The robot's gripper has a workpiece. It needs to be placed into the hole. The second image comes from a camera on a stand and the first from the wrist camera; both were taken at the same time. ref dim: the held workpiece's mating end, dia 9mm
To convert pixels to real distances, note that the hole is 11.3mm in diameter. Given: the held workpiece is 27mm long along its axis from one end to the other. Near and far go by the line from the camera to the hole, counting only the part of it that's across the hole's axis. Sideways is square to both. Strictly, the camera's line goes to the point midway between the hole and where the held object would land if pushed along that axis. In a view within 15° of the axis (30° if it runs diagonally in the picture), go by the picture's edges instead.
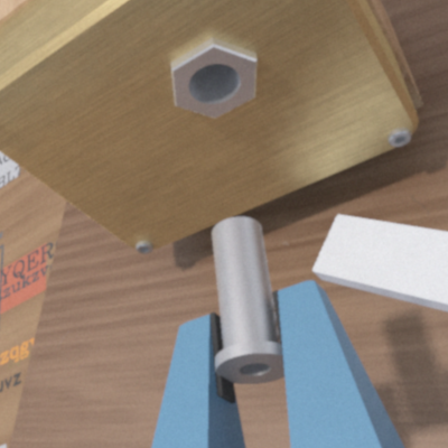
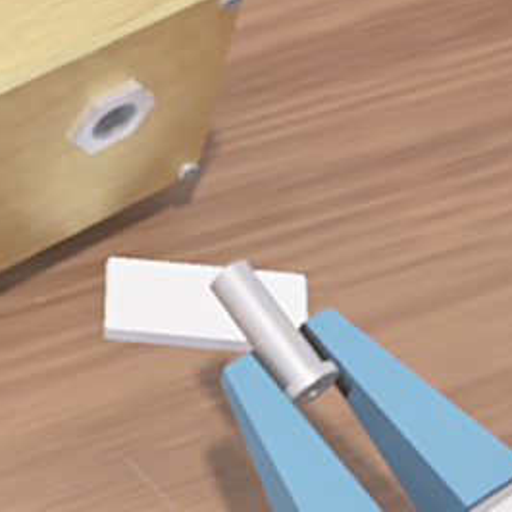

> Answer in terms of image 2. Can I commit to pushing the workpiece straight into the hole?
Yes. It's lined up and straight, so guide it straight in.

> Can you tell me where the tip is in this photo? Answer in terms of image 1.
(236, 231)

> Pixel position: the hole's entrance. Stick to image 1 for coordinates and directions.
(214, 84)

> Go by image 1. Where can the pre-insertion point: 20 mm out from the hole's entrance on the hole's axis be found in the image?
(222, 151)

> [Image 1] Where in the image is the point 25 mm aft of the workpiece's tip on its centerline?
(253, 358)

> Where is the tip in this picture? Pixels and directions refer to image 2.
(228, 275)

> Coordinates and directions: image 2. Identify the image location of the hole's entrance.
(114, 121)

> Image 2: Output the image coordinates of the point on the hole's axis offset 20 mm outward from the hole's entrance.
(168, 196)

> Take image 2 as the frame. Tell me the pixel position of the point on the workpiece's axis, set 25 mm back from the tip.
(307, 382)

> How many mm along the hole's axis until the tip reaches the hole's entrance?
39.8 mm

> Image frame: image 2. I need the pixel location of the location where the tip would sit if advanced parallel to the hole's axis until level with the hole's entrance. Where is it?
(116, 122)

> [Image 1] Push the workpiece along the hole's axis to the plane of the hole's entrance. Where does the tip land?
(217, 84)
